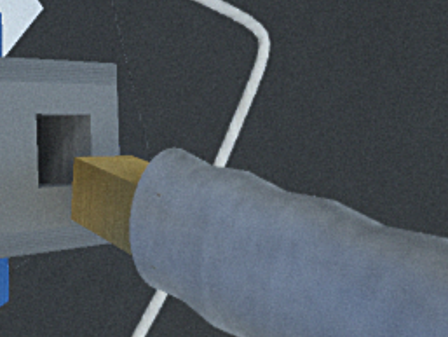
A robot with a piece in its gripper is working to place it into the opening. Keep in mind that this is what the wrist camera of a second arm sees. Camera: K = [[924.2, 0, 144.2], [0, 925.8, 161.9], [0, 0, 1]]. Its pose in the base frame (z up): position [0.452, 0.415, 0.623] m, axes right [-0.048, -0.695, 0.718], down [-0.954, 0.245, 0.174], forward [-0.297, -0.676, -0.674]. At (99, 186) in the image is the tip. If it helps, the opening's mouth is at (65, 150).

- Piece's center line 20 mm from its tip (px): (234, 251)
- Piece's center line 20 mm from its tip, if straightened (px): (307, 188)
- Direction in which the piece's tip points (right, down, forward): [-0.46, -0.18, 0.87]
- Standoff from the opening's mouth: 0.0013 m
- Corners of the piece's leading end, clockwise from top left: (72, 156), (129, 154), (126, 215), (69, 218)
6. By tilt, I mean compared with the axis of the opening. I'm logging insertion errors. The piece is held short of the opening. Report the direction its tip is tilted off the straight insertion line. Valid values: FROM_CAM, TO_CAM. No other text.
FROM_CAM
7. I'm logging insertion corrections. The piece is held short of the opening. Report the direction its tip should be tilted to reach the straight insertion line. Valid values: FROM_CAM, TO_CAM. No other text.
TO_CAM
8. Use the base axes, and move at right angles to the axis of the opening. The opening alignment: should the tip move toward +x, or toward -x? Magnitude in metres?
+x, 0.0034 m
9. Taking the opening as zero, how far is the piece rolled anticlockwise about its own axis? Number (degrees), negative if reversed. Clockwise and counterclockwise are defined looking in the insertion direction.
+1
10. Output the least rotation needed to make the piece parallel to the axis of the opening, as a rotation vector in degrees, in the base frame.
[20, 6, -3]
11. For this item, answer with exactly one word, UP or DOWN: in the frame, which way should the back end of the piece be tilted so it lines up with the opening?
UP
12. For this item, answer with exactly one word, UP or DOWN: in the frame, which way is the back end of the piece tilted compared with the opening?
DOWN
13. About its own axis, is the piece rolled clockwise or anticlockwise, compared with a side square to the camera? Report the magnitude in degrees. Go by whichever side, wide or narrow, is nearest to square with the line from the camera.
Anticlockwise, 25 deg
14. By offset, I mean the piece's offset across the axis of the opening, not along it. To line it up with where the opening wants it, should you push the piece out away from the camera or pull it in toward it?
Pull in
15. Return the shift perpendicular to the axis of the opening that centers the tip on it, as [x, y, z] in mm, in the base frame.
[3.4, 1.8, -0.6]
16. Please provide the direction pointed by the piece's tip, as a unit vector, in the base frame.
[-0.06, -0.31, -0.95]
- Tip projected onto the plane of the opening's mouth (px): (89, 186)
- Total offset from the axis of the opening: 0.0039 m
